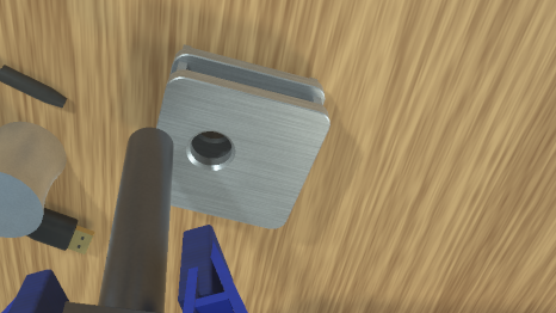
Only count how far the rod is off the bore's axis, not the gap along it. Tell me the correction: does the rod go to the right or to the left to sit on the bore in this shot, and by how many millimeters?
To the right, 19.6 millimeters
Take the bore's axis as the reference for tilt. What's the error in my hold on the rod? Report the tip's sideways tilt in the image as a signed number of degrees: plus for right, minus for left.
-5°
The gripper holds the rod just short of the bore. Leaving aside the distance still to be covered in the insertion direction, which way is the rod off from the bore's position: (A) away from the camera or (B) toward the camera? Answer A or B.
B
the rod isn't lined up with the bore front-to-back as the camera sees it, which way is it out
forward, toward the camera
